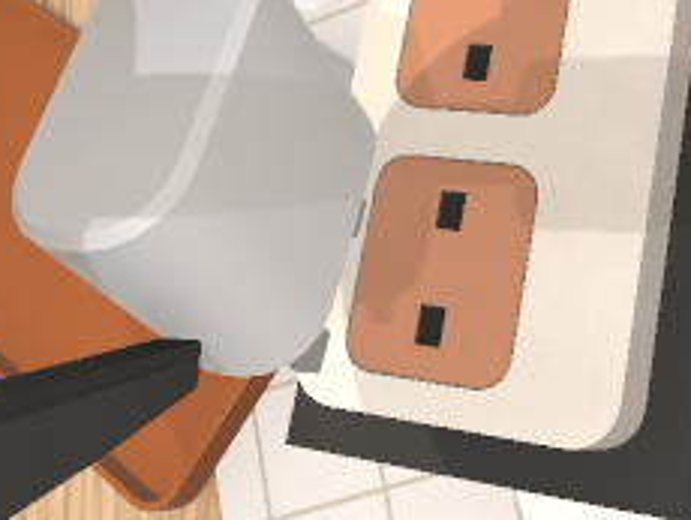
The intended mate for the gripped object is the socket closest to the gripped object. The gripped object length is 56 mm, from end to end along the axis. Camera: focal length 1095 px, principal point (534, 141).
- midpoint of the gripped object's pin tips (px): (333, 284)
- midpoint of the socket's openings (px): (440, 267)
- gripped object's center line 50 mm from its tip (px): (163, 99)
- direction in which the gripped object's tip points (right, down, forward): [0.24, 0.53, 0.81]
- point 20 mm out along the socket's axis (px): (396, 249)
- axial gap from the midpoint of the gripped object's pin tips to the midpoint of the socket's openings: 41.3 mm
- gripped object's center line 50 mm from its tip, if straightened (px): (120, 221)
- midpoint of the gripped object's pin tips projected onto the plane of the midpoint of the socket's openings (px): (437, 315)
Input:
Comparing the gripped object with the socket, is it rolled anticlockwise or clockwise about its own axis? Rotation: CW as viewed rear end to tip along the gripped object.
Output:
anticlockwise
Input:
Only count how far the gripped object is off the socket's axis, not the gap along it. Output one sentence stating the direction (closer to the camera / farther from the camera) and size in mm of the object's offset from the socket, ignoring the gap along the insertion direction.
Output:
The object is 2.7 mm closer to the camera.
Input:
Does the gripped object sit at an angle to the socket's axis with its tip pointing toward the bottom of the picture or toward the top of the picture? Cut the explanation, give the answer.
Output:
down
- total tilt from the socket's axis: 17°
